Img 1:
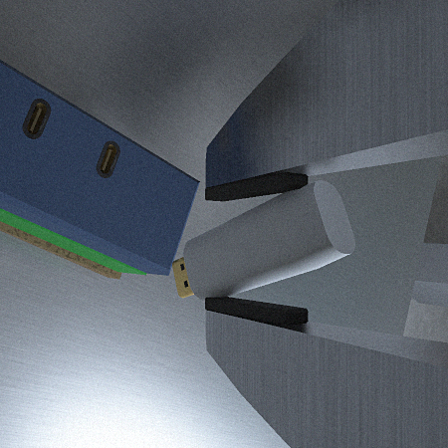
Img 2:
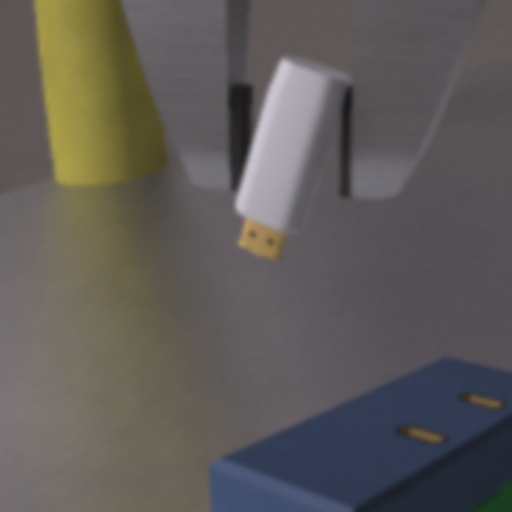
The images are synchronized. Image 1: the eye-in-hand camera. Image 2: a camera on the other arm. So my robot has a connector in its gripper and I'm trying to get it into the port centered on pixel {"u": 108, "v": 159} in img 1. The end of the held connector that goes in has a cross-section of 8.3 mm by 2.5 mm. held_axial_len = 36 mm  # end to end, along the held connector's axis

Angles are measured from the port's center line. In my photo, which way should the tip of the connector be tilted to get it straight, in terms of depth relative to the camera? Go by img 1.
Away from the camera

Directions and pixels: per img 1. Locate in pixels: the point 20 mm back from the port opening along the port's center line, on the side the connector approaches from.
[145, 144]

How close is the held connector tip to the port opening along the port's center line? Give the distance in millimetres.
32.6 mm

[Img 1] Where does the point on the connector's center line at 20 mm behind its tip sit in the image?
[250, 250]

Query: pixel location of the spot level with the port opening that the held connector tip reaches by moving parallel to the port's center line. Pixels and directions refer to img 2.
[261, 416]

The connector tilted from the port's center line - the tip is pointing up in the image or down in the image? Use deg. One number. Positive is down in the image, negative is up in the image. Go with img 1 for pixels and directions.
17.6

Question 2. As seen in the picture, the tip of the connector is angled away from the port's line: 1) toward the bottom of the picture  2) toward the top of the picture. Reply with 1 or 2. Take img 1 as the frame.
1

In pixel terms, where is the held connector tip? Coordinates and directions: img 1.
[178, 279]

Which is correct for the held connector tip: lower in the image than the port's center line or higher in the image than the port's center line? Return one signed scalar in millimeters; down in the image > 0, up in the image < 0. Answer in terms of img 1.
31.3

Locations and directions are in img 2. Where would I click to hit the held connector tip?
[259, 252]

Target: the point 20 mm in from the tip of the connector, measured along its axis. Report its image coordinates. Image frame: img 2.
[289, 152]

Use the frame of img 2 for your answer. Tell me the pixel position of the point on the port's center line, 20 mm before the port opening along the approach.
[425, 332]

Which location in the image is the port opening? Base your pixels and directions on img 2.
[421, 434]

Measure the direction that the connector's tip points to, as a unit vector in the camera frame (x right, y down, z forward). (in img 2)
[-0.31, 0.84, 0.44]

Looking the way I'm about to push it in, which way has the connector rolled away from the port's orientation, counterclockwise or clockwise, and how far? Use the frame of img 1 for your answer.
Counterclockwise, 22.0°.

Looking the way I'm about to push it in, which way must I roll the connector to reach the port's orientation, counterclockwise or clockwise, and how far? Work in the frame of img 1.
Clockwise, 22.0°.

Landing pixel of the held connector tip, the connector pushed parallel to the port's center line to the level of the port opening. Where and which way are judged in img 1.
[109, 271]

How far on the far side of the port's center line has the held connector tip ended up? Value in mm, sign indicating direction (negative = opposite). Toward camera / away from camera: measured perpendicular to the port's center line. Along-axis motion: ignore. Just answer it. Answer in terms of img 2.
8.3

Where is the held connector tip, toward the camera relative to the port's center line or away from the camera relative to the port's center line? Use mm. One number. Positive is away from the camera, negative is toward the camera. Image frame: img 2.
8.3
